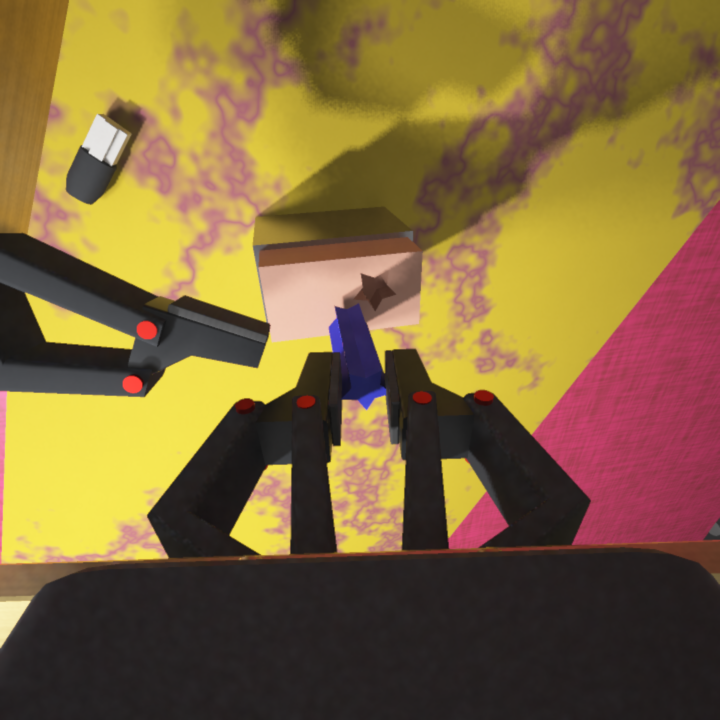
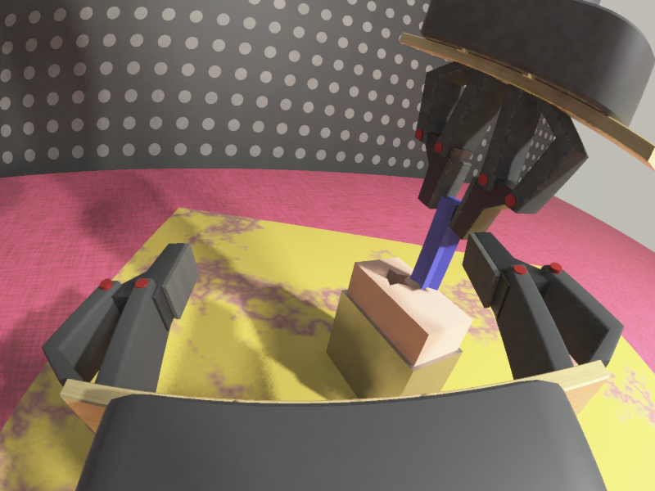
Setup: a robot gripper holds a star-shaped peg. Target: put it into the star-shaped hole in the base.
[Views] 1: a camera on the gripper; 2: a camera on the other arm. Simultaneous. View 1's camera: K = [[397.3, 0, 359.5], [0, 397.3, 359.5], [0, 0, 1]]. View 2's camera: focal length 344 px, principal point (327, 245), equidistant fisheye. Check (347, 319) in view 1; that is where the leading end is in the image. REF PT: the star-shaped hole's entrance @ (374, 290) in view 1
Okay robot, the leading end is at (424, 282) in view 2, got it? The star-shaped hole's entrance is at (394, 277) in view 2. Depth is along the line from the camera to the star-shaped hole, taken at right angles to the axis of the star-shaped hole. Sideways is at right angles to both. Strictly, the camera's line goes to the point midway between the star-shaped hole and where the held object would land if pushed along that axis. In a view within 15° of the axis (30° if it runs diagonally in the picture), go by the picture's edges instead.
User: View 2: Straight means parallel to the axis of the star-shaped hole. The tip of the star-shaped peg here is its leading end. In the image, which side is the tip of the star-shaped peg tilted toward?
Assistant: Left
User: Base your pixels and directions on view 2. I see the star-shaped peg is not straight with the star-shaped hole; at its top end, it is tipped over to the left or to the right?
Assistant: It is tipped to the right.
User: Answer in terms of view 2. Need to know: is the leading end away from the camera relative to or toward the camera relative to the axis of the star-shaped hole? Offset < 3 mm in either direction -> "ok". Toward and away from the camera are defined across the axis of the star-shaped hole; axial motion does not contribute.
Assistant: ok
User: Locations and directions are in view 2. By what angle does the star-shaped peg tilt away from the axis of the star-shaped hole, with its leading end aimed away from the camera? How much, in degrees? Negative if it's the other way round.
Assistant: 0.9
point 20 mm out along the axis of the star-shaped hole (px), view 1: (387, 311)
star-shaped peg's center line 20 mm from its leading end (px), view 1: (354, 345)
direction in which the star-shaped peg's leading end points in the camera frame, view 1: [-0.15, -0.55, 0.82]
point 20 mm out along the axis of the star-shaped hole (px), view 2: (405, 244)
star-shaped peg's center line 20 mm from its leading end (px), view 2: (438, 249)
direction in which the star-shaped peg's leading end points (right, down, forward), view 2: [-0.22, 0.86, 0.46]
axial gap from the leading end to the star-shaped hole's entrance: 3.5 mm
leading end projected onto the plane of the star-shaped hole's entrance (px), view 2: (422, 288)
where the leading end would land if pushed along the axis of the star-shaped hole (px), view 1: (345, 315)
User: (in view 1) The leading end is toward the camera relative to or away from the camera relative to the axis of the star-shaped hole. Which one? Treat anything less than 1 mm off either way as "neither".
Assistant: away
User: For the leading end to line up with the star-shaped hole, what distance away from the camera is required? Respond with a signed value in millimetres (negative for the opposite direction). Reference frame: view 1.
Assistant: -4.6
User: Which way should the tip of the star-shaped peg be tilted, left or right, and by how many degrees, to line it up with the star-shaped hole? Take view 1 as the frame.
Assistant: Left, 2.8 degrees
